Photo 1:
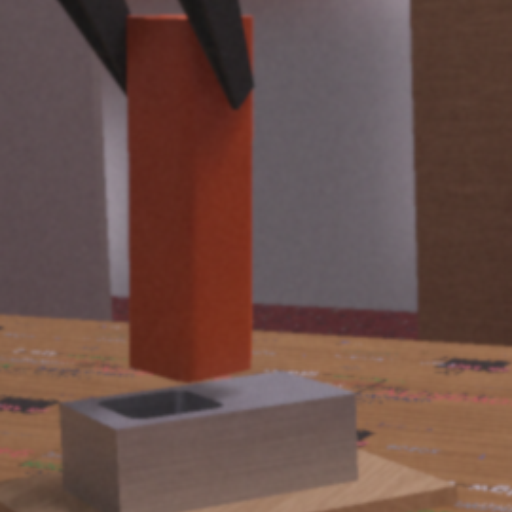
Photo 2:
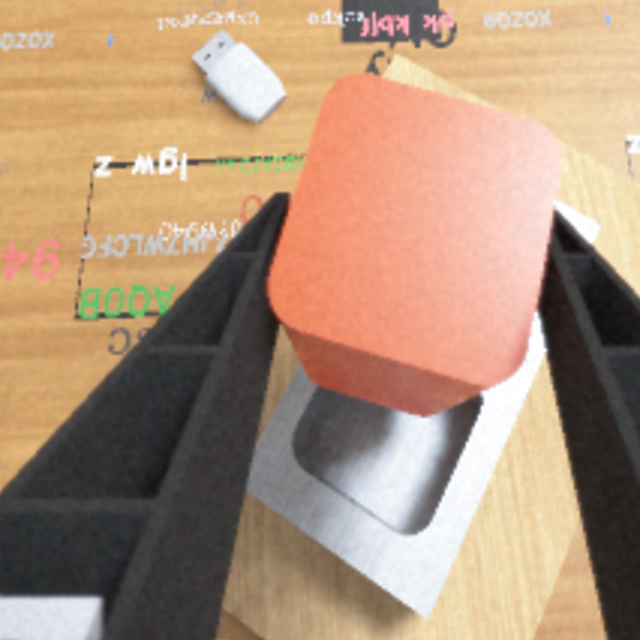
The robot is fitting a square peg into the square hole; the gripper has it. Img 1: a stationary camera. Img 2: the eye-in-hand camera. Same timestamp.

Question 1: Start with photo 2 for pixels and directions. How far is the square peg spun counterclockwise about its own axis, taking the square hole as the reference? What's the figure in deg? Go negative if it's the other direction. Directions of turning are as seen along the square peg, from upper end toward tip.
15

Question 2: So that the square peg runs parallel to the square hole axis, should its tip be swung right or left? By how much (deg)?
4° right

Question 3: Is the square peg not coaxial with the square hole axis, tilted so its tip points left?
yes

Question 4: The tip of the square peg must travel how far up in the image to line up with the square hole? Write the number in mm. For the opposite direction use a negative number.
-21.9

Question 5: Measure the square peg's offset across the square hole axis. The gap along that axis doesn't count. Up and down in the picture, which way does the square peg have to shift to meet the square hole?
Down

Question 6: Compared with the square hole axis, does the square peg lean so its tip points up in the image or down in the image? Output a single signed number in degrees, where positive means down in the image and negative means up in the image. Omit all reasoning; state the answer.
-2

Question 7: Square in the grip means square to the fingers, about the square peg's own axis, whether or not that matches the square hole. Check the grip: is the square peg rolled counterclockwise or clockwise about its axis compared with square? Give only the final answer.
clockwise
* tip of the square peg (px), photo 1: (190, 366)
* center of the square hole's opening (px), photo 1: (159, 404)
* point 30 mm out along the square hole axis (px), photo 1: (156, 327)
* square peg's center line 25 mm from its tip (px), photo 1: (190, 305)
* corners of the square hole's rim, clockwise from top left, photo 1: (91, 402), (183, 388), (230, 406), (134, 420)
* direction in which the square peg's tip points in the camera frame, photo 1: [0.00, 0.99, 0.16]
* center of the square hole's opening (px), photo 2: (388, 420)
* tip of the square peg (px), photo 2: (388, 321)
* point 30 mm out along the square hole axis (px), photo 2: (384, 412)
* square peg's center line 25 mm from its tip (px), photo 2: (391, 309)
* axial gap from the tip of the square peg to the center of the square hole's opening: 10.7 mm
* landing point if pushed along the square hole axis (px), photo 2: (389, 326)
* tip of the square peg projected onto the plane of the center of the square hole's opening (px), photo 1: (191, 393)
